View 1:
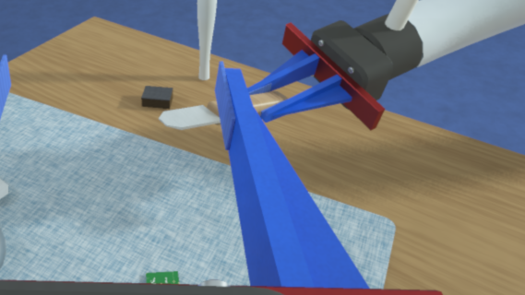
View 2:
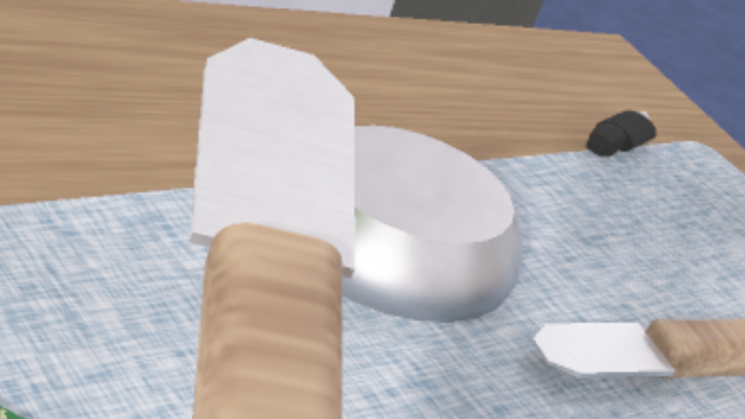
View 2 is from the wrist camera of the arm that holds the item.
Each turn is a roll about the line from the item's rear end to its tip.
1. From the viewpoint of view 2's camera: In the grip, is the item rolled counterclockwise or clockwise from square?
Clockwise
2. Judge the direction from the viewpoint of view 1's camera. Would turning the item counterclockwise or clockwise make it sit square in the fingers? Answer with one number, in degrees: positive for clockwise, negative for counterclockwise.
15.5
